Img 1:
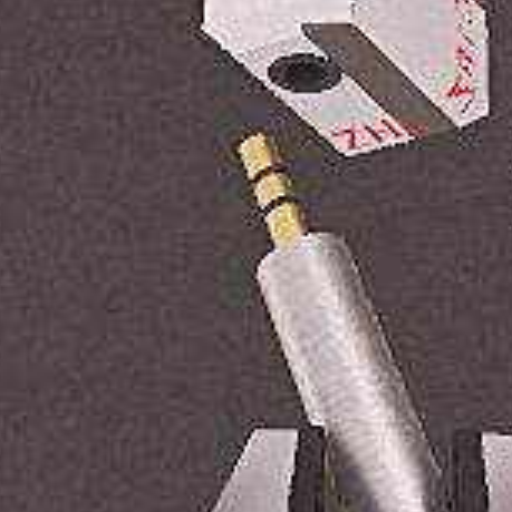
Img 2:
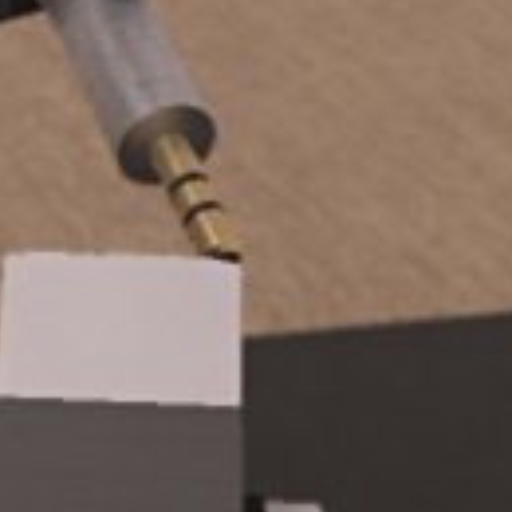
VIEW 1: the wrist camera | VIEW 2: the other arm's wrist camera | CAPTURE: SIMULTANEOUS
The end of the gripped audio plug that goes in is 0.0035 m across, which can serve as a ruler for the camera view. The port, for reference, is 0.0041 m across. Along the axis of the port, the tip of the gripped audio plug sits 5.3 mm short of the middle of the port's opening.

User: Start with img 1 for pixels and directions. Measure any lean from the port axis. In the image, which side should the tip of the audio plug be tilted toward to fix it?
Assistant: Right
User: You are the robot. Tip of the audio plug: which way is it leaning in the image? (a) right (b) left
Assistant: b
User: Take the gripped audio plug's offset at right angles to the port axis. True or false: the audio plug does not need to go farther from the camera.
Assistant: True
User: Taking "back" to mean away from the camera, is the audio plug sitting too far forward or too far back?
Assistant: too far back
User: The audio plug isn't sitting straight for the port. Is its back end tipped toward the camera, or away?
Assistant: Toward
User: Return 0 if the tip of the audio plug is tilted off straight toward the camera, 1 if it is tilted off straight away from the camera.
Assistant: 1
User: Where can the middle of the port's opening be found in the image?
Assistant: [305, 73]
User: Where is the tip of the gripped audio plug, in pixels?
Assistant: [255, 141]
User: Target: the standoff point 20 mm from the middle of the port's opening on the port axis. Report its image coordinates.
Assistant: [297, 262]
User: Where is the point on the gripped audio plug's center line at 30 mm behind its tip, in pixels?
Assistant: [361, 414]
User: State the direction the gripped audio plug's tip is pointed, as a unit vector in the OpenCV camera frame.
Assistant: [-0.34, -0.68, 0.65]
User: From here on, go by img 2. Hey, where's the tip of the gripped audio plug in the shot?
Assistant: [226, 262]
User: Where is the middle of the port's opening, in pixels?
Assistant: [147, 305]
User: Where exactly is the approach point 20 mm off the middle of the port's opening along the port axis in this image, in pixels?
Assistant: [152, 106]
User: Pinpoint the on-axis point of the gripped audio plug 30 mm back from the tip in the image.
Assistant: [106, 27]
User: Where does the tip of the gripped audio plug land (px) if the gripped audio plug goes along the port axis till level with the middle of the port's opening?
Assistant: [226, 318]
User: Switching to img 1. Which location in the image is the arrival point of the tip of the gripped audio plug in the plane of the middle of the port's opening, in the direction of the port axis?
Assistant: [258, 94]
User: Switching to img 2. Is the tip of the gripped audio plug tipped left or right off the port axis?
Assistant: Right
